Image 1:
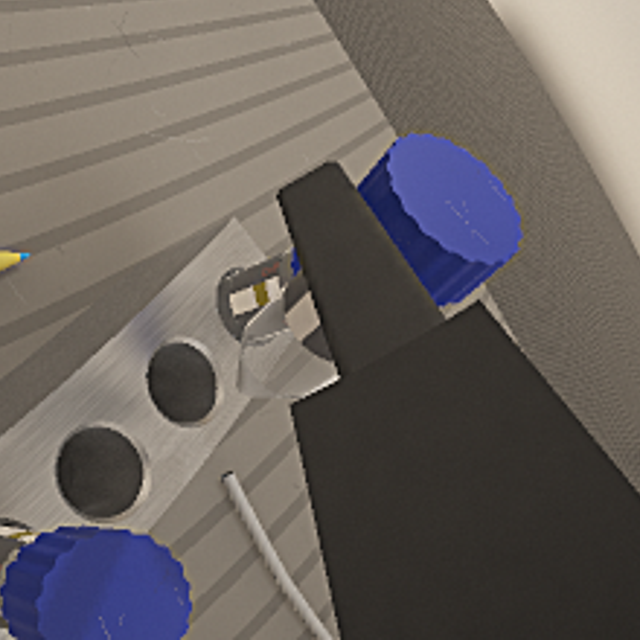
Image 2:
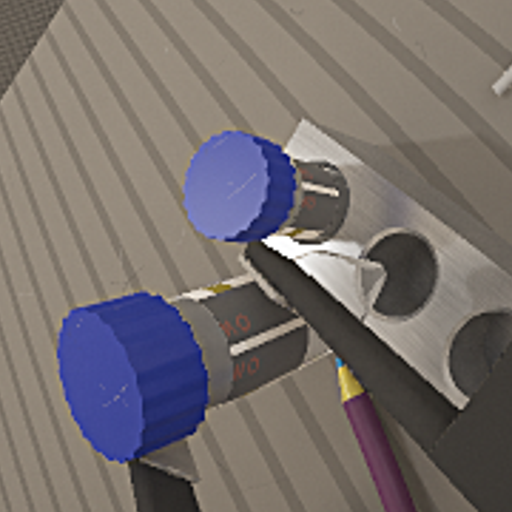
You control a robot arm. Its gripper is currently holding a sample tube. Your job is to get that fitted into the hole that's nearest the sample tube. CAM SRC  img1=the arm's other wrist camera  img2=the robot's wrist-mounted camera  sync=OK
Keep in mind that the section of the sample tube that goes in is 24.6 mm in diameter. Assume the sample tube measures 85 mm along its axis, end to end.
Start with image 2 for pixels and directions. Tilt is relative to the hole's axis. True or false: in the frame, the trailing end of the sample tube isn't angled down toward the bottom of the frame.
False

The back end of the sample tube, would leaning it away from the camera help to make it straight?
No

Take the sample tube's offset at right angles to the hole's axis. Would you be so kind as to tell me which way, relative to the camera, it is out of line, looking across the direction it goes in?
Toward the camera

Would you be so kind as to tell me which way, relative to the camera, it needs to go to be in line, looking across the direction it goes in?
Away from the camera

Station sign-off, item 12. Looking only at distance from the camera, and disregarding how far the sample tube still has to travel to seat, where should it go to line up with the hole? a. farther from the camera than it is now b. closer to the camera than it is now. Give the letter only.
a
